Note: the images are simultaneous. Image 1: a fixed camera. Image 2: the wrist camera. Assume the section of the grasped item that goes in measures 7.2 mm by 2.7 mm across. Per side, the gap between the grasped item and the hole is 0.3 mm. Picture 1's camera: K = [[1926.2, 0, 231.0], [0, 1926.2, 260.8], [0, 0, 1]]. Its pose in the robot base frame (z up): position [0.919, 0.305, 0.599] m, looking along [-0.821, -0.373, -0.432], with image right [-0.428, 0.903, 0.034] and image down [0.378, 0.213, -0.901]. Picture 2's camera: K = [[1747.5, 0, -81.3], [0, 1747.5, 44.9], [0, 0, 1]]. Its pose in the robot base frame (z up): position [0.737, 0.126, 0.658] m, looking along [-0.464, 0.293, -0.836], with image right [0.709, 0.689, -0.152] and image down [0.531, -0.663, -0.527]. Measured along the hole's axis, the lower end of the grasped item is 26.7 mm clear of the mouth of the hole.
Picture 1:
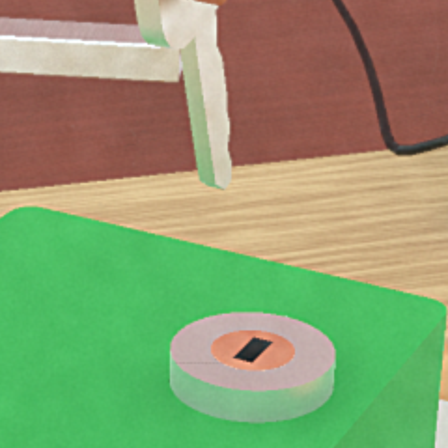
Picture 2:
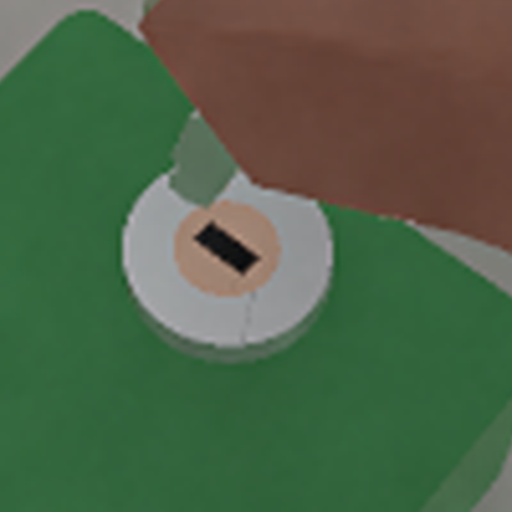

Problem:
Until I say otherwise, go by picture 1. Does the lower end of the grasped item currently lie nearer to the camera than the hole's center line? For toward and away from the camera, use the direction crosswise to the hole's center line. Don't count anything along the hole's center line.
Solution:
No
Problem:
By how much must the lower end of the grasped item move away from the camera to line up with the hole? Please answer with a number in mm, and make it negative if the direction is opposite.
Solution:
-3
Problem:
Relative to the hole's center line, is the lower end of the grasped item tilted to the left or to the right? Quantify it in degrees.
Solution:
7.7 degrees right
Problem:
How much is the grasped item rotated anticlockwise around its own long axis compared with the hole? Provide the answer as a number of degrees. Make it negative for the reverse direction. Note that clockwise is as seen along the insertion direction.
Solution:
0.1
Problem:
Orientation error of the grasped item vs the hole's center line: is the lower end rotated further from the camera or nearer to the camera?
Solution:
Further
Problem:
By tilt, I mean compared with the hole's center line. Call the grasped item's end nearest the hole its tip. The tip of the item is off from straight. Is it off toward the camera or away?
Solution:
away
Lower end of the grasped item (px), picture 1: (219, 183)
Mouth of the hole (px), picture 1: (252, 350)
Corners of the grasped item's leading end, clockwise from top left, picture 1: (214, 178), (230, 181), (224, 189), (208, 186)
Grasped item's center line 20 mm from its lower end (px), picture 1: (204, 75)
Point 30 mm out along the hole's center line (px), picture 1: (260, 173)
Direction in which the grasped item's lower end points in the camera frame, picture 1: [0.11, 0.76, 0.65]
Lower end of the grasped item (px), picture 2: (184, 185)
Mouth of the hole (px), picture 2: (226, 248)
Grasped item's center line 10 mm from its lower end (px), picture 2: (203, 160)
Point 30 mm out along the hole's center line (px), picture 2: (225, 131)
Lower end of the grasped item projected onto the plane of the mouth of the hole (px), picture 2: (190, 285)
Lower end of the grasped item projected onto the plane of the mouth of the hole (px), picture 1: (214, 339)
